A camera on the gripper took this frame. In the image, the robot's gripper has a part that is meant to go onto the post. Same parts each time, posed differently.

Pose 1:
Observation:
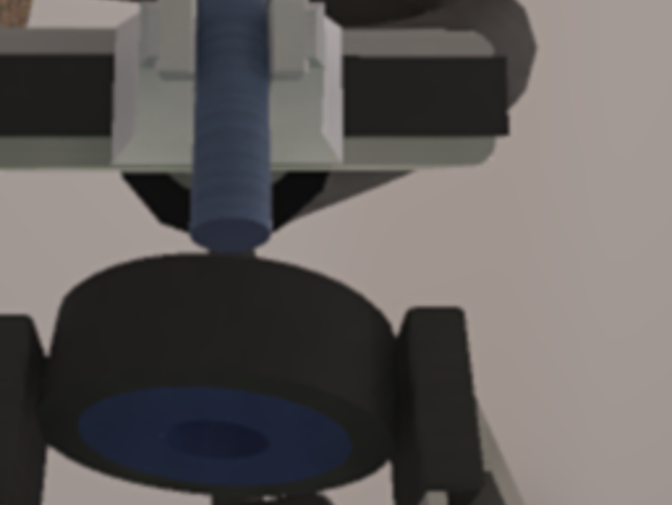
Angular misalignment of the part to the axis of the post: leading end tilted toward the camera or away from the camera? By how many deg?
away, 4 degrees
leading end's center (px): (228, 329)
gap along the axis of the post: 13 mm

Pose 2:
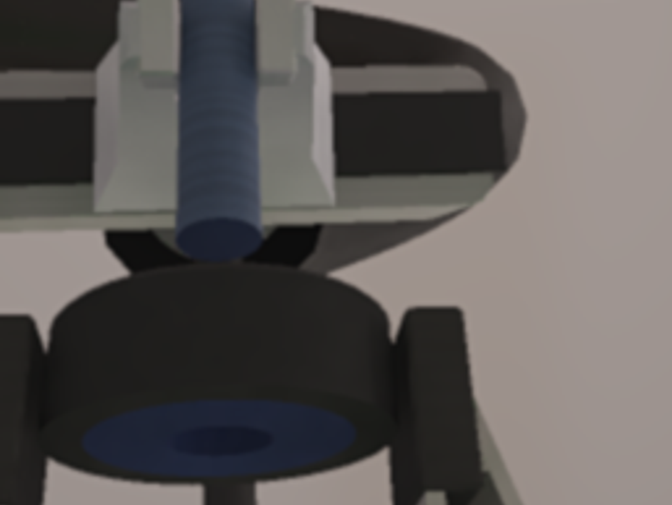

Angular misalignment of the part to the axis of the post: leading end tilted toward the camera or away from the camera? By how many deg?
toward, 5 degrees
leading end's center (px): (222, 327)
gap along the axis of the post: 9 mm
